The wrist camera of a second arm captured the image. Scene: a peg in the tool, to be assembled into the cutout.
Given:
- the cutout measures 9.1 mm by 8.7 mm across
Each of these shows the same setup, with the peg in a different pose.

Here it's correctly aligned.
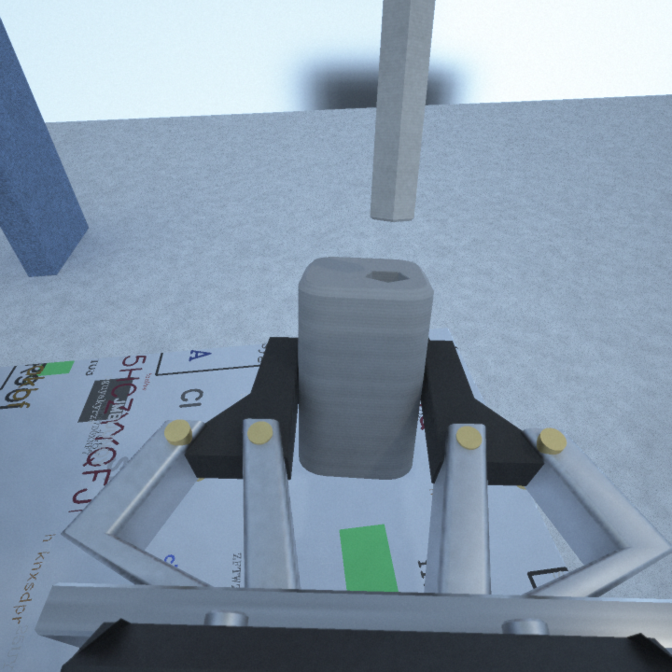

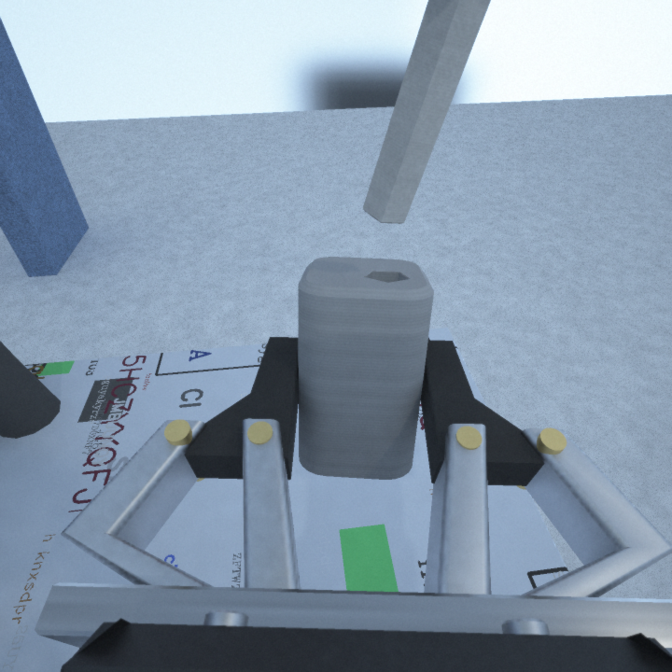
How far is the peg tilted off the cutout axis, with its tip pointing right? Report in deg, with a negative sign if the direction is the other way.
-14.8
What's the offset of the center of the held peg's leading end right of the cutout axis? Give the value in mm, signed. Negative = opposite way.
-1.6
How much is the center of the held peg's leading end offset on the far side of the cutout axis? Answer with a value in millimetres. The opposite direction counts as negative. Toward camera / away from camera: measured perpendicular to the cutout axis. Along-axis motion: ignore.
-0.3
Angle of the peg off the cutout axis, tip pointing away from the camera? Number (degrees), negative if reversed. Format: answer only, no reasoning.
15.8
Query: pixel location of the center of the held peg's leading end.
(383, 215)
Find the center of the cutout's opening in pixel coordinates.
(386, 275)

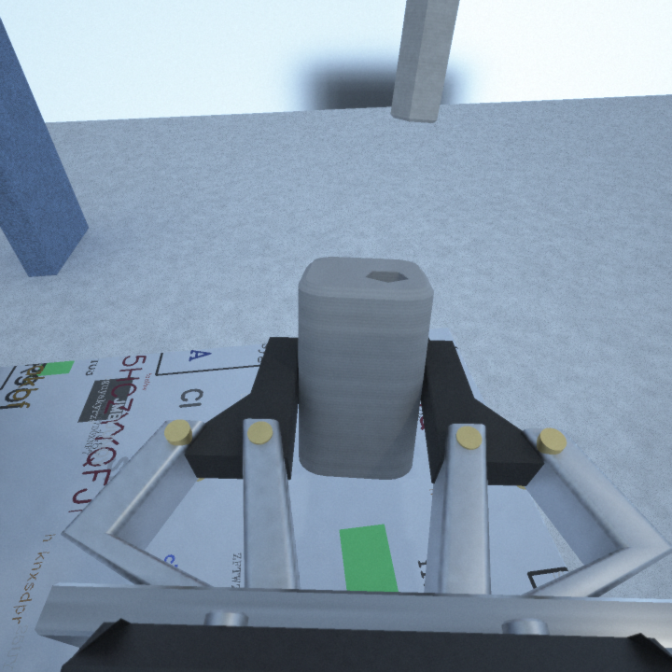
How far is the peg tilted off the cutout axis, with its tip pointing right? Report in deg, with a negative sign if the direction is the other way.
-4.6
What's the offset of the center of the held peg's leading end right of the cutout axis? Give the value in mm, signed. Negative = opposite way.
2.8
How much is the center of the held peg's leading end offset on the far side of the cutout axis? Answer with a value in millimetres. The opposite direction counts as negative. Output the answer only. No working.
0.6
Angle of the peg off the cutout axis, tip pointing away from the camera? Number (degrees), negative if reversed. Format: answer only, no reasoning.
8.9
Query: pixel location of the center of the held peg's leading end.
(414, 120)
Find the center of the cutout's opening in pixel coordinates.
(386, 275)

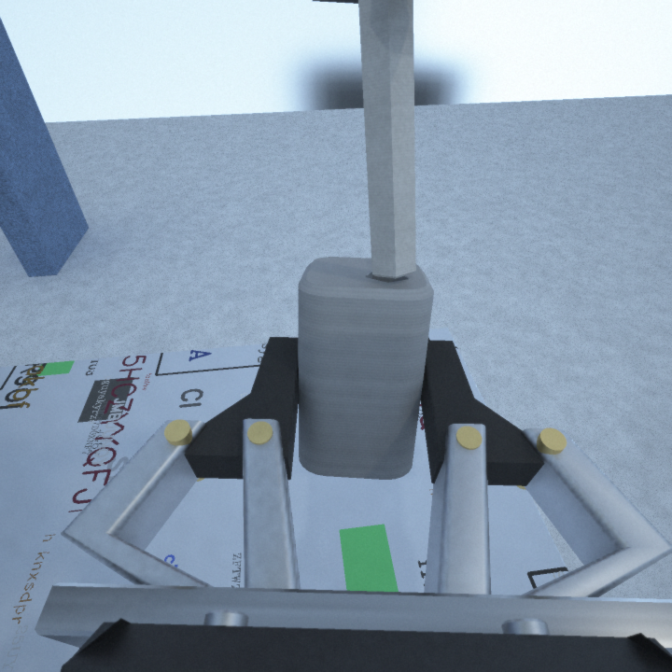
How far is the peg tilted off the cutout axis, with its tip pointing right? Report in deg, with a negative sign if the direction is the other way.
6.5
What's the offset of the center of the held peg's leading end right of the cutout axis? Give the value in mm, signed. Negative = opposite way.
1.3
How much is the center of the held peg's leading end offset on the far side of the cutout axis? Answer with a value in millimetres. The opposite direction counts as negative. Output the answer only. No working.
-3.6
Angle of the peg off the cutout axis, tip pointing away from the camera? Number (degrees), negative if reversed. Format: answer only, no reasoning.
0.9
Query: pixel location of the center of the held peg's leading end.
(393, 273)
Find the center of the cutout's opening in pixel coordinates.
(386, 275)

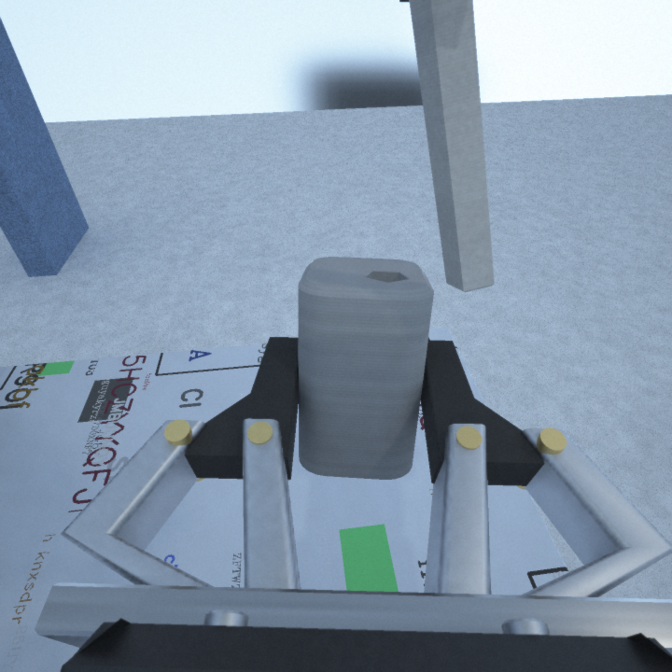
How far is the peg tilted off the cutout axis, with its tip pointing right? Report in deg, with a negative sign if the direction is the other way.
14.0
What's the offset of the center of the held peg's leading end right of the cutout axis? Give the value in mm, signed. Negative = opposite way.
16.2
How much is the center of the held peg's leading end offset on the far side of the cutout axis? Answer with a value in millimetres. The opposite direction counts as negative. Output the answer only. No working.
-9.4
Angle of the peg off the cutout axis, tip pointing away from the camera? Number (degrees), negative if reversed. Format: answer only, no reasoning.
9.1
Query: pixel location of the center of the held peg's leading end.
(472, 282)
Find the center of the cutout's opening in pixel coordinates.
(386, 275)

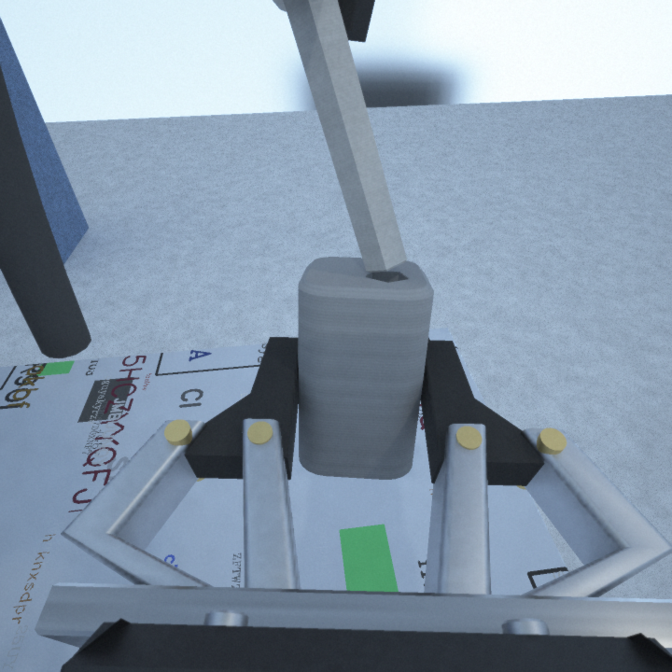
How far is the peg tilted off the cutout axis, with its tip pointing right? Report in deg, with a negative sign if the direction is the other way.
19.9
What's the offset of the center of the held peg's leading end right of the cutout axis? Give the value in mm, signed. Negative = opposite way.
-0.1
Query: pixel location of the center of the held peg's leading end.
(387, 266)
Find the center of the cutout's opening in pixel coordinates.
(386, 275)

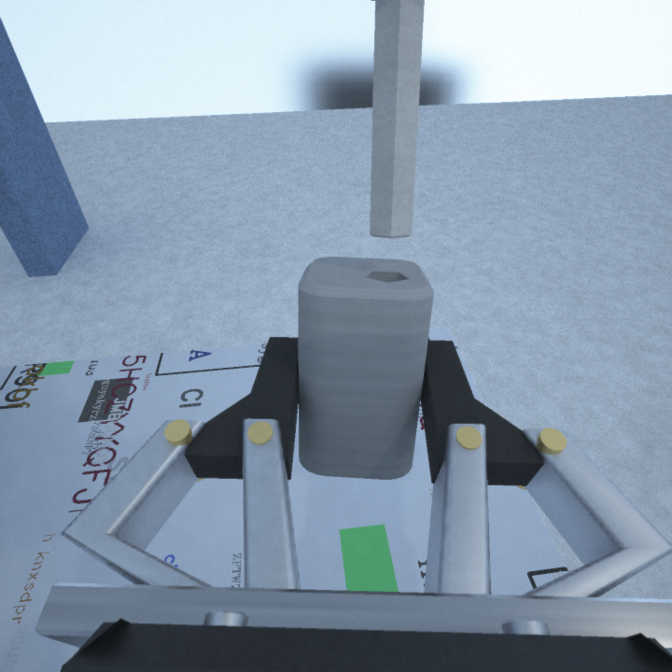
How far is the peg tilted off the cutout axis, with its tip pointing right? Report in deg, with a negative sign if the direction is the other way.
2.3
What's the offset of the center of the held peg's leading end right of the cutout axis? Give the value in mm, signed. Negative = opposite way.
0.1
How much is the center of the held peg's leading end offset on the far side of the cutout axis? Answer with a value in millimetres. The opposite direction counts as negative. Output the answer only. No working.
3.4
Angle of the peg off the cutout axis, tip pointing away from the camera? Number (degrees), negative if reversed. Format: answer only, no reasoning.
-2.9
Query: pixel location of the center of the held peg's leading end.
(390, 236)
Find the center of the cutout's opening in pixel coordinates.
(386, 275)

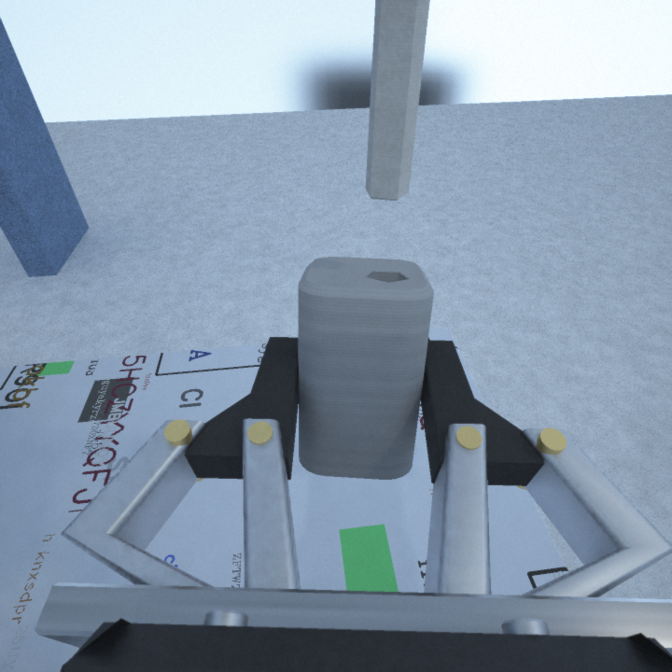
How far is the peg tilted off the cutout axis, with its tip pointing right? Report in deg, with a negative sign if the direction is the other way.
-0.6
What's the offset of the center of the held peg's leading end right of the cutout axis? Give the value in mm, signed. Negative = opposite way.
-1.4
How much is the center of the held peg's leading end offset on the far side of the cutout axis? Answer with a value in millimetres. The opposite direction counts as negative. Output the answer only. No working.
0.2
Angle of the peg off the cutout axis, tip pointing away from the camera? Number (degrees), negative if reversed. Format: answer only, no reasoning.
13.0
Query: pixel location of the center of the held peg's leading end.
(385, 194)
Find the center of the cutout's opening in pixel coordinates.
(386, 275)
